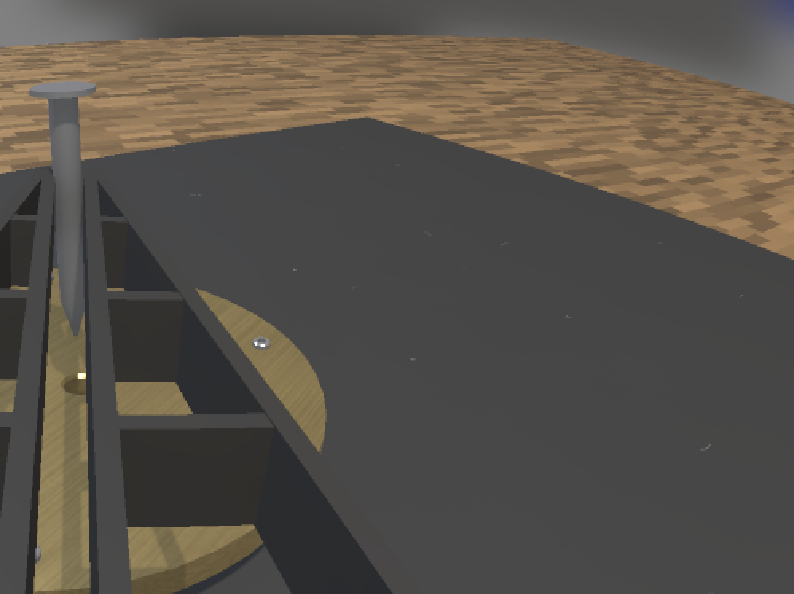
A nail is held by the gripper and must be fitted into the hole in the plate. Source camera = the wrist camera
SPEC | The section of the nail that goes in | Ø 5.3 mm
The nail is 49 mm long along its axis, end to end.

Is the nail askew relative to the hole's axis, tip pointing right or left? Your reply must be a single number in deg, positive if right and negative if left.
1.9
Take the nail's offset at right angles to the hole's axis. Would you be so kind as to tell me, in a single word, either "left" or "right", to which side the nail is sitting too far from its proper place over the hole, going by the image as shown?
left
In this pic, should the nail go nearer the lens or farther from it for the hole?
Farther
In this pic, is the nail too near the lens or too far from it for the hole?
Too near
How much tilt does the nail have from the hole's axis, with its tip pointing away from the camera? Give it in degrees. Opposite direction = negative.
-1.2
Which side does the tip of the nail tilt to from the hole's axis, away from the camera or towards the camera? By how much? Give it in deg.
1.2° towards
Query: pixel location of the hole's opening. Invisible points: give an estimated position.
(80,383)
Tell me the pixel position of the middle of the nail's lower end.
(75,335)
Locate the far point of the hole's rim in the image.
(80,375)
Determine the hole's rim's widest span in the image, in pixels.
34
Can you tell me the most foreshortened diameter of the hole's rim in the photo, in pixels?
18
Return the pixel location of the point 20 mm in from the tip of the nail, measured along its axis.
(70,240)
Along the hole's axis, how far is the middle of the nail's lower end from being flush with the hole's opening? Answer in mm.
14.8 mm
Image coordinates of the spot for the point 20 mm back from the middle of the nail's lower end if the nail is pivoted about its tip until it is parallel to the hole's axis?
(74,240)
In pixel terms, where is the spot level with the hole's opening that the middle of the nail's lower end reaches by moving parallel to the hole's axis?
(76,398)
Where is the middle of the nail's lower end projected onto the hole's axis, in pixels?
(80,322)
